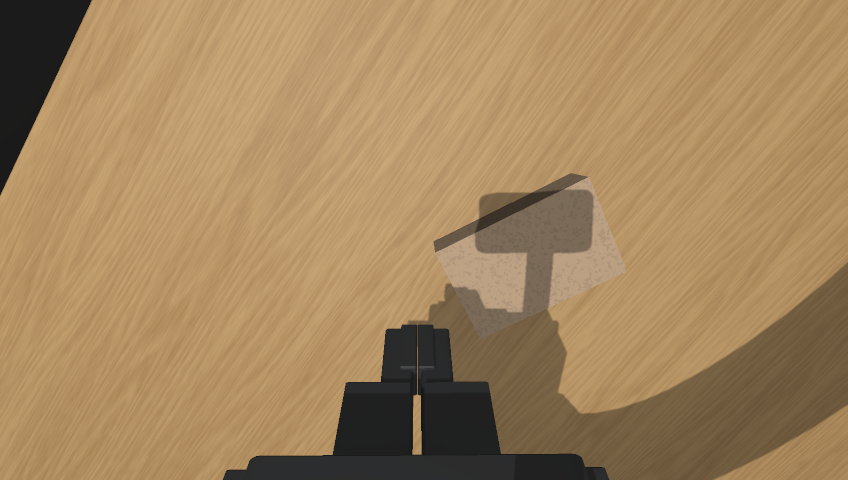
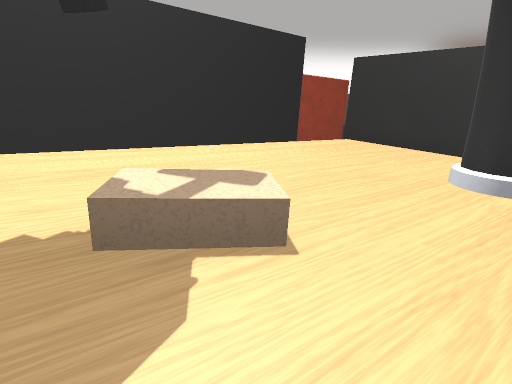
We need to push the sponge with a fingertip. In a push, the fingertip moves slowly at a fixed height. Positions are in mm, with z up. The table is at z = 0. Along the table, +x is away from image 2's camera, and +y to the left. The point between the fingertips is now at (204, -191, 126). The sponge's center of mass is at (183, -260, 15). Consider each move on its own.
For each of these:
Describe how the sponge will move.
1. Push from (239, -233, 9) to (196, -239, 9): It slides, and turns counterclockwise by about 20° (seen from above).
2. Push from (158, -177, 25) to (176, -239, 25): It slides along with almost no turn.
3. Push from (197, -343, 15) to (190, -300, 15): It slides along with almost no turn.
